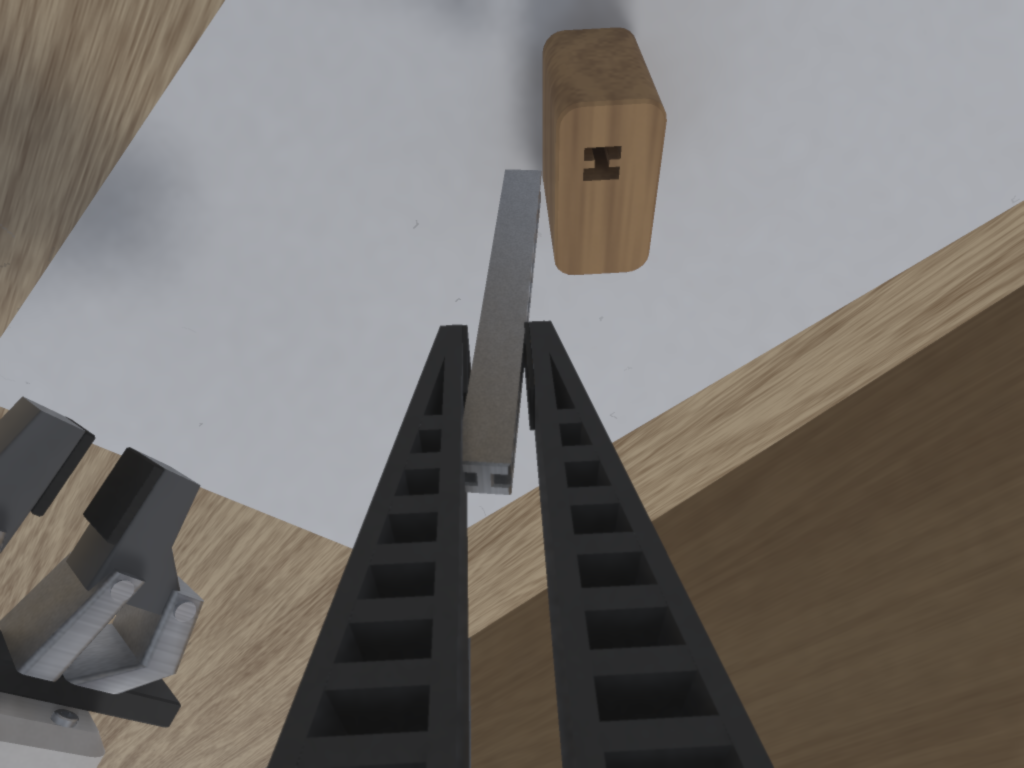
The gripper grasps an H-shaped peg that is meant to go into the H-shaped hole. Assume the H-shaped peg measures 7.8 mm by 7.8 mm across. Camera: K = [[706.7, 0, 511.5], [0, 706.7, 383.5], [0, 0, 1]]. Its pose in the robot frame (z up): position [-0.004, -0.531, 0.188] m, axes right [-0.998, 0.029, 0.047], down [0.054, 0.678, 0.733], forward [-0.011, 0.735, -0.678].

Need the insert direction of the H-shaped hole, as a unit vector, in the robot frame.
[0.00, 0.00, -1.00]
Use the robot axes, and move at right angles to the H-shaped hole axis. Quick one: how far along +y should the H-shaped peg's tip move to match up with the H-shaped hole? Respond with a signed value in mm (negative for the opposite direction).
+3
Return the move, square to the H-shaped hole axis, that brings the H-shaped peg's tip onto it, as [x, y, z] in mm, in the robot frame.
[-18.9, 2.5, 0.0]
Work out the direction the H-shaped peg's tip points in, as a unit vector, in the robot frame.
[-0.13, 0.00, -0.99]
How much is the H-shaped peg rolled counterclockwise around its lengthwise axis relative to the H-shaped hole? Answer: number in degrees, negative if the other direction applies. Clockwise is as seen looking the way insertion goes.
-1
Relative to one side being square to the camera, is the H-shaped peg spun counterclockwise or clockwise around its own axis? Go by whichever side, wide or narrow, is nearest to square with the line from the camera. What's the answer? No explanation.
counterclockwise
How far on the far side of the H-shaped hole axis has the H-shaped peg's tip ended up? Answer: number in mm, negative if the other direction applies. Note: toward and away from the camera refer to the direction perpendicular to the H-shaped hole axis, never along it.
-6
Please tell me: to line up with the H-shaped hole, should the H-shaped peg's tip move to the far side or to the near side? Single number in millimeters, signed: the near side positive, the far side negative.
-6
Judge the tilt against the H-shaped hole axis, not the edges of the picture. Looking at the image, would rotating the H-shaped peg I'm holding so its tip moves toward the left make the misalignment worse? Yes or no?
No
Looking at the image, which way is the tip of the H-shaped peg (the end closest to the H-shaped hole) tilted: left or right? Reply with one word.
right
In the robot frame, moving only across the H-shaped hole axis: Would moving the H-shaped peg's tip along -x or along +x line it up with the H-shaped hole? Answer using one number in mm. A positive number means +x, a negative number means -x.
-19
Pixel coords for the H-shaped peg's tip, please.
(523, 184)
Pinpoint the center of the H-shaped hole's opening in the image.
(601, 163)
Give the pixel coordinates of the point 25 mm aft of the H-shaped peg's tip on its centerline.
(514, 255)
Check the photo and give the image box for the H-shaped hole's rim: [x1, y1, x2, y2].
[583, 146, 621, 181]
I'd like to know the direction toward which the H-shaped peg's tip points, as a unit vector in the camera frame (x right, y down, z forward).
[0.08, -0.74, 0.67]
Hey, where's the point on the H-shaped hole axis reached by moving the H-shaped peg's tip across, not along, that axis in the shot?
(608, 190)
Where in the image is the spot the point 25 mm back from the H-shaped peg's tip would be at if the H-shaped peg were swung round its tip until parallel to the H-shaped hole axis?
(530, 254)
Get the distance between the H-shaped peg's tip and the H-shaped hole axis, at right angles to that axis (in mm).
19
